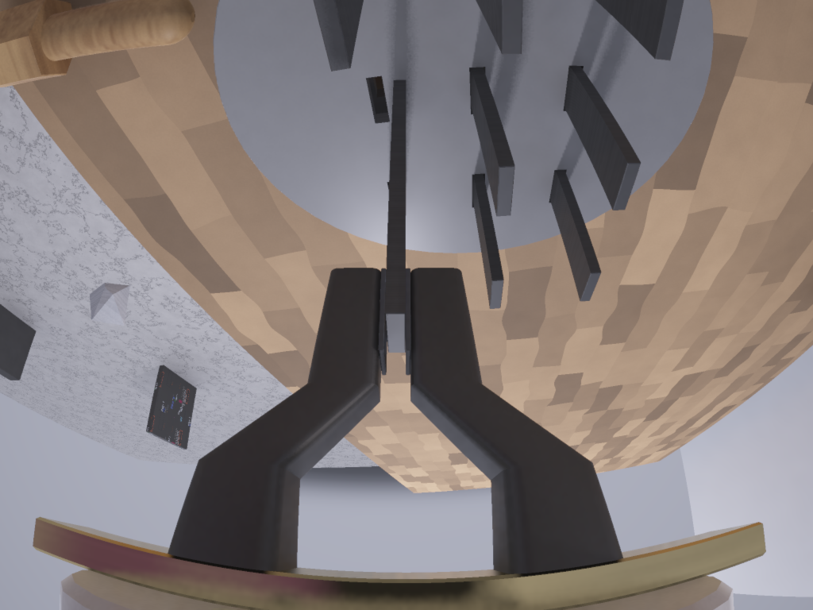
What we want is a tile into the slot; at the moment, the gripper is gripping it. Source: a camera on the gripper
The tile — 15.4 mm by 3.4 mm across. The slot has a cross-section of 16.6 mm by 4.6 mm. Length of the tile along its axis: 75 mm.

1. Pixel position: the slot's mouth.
(378, 100)

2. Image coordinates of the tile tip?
(400, 102)

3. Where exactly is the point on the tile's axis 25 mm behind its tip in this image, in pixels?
(398, 155)

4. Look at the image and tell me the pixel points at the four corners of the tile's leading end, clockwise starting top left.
(393, 79), (405, 79), (406, 123), (394, 123)

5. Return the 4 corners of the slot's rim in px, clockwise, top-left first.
(365, 77), (381, 75), (390, 121), (375, 123)

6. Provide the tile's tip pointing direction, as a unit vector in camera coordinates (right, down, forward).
[0.00, -0.86, 0.52]

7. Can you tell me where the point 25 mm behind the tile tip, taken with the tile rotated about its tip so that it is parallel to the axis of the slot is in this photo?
(401, 153)

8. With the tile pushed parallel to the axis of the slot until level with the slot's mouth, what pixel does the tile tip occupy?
(399, 96)

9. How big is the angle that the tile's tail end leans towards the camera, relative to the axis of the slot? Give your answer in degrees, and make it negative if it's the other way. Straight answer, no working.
-1

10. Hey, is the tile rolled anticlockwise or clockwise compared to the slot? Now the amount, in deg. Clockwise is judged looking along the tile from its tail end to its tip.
7° clockwise

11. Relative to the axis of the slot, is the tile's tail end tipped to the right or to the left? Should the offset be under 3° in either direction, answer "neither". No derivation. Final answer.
neither

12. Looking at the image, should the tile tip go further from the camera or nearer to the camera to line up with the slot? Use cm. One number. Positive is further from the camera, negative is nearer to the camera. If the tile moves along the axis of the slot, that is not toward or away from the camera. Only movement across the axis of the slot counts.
0.1

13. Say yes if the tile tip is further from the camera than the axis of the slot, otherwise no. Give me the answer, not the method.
no
